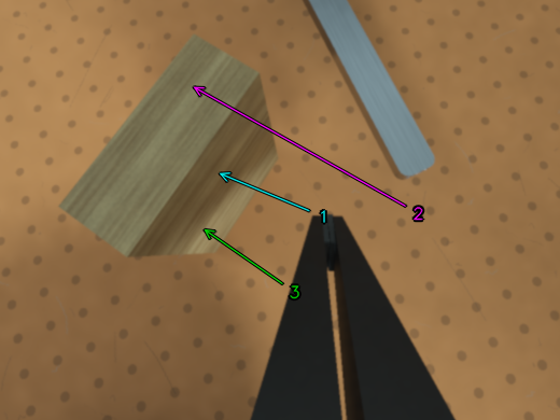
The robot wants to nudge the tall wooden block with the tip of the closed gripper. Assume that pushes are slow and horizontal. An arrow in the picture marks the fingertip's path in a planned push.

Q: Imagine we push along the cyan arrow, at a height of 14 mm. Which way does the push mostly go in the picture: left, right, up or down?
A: left

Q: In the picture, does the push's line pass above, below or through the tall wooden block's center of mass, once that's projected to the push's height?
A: Above it

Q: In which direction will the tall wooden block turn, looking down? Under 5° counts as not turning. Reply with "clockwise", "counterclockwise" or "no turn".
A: counterclockwise
